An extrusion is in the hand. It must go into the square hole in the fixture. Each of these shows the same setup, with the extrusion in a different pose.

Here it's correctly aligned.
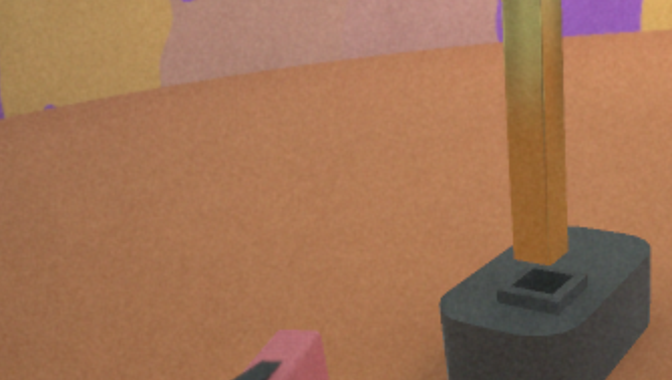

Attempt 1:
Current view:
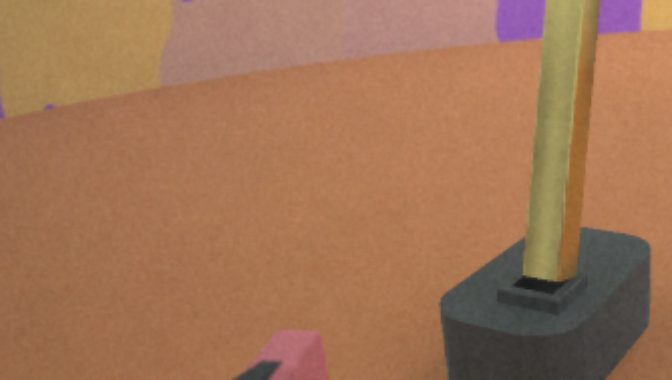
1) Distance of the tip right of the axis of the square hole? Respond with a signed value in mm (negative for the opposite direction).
1.8
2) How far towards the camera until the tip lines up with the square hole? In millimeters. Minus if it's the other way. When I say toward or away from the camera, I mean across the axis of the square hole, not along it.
-0.3
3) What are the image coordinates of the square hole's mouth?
(542, 280)

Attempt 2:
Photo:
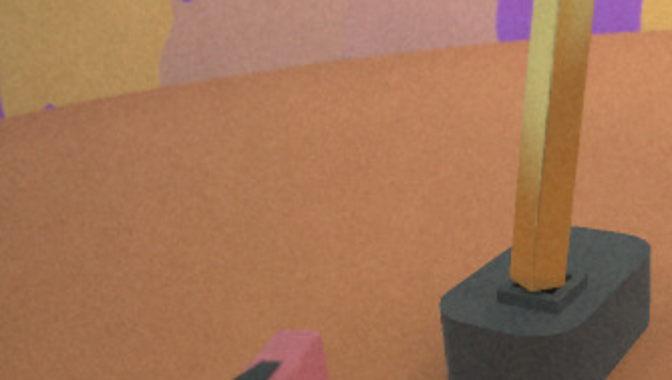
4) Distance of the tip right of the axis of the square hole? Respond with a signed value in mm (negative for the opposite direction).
-1.4
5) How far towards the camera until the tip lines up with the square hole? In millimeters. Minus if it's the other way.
-2.1
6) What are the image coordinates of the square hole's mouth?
(542, 280)
